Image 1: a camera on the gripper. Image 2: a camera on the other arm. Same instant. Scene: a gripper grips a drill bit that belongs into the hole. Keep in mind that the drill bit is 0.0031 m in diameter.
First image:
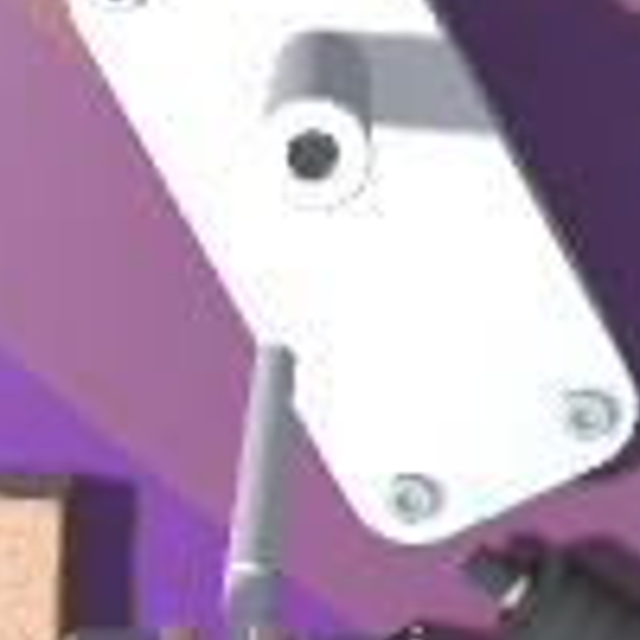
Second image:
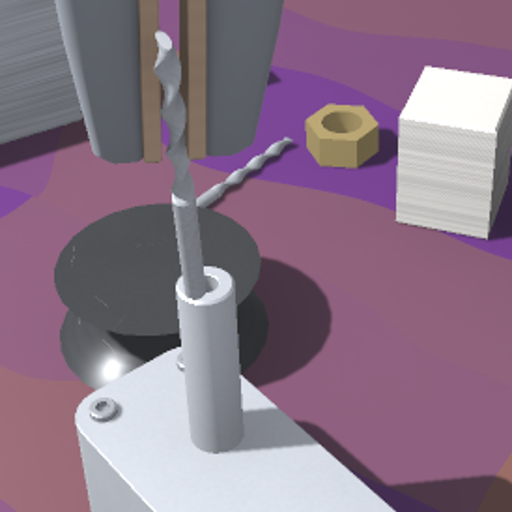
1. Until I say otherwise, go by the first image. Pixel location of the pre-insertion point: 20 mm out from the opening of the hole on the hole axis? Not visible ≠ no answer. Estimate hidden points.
(308,223)
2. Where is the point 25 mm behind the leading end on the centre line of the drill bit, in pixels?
(246,596)
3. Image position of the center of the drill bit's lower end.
(276,357)
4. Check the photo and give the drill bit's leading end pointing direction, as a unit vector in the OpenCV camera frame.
[0.15, -0.51, 0.85]
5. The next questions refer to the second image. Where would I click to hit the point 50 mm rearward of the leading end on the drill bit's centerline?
(166,58)
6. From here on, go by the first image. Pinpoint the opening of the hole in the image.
(314,156)
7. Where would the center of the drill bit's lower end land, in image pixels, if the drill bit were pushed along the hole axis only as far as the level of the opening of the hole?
(281,316)
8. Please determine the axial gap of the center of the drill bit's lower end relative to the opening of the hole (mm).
9.8 mm
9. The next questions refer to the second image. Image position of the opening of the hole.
(205,283)
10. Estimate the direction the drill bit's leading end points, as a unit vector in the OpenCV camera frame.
[0.06, 0.58, 0.81]
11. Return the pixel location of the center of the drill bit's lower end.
(195,291)
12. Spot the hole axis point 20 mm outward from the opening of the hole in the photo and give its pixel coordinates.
(196,178)
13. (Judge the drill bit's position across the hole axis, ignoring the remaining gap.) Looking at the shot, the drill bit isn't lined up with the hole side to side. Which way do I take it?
Right
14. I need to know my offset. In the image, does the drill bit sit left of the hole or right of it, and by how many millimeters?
Left of it, 1.5 mm
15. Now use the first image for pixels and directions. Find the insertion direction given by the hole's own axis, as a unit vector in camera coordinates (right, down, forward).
[0.12, -0.20, 0.97]
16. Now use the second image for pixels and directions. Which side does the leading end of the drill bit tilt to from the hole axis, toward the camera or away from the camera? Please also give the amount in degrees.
Away, 19°
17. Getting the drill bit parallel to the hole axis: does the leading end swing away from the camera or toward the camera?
Toward
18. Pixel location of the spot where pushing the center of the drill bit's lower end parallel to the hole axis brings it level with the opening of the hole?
(199,342)
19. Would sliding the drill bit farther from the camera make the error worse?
No
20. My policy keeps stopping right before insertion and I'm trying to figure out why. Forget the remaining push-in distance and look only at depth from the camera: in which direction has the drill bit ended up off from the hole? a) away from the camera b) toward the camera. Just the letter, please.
b
